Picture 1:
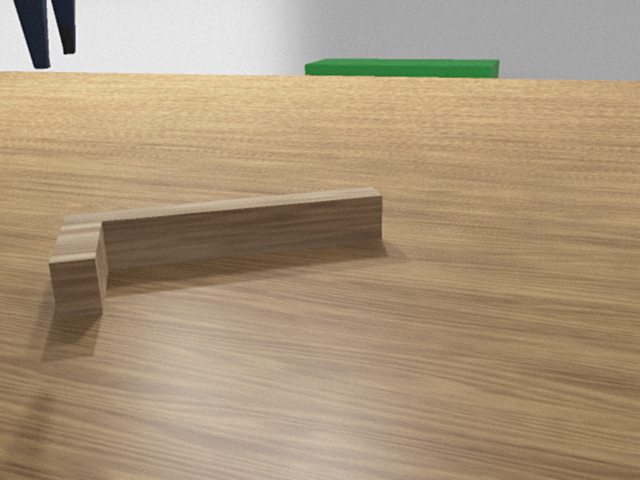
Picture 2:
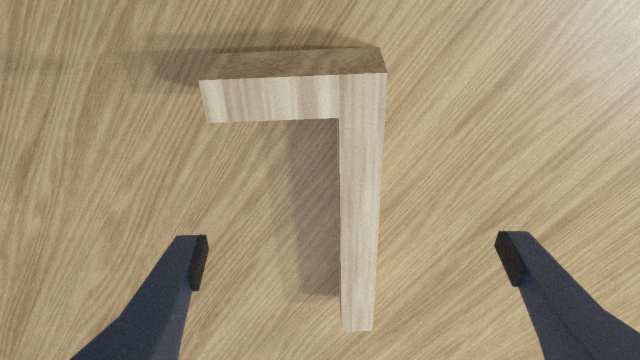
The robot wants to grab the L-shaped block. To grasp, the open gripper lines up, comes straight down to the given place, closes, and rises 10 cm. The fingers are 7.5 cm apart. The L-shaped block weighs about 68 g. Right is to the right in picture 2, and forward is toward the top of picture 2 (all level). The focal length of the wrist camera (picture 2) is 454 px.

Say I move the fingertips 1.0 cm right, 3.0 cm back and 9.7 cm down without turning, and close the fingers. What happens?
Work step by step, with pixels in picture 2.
Open fingertips: (276, 138) and (435, 137)
Their height above the table: 0.9 cm
Way in: clear.
The fingers overlap it by 1.7 cm from their tips.
Width at the pads: 1.8 cm
Once gripped, the pads press on it head-on.
Weight: about 68 g
Center of mass: (339, 187), 2.8 cm horizontally from the middle of where it's gripped
The pads can hold that.
Answer: It's held firmly, and lifts cleanly.

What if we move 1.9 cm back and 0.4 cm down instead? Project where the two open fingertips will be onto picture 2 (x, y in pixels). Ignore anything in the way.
(220, 277) and (475, 273)

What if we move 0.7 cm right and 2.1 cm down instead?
(245, 190) and (497, 187)

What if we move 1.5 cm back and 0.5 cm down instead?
(219, 265) and (477, 261)

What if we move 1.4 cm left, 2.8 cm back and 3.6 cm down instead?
(199, 225) and (407, 222)

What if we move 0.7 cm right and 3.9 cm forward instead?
(214, 107) and (572, 104)

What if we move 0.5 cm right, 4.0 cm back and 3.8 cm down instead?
(254, 244) and (450, 241)

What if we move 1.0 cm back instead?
(213, 267) and (486, 264)

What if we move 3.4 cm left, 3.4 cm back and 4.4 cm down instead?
(151, 221) and (348, 219)
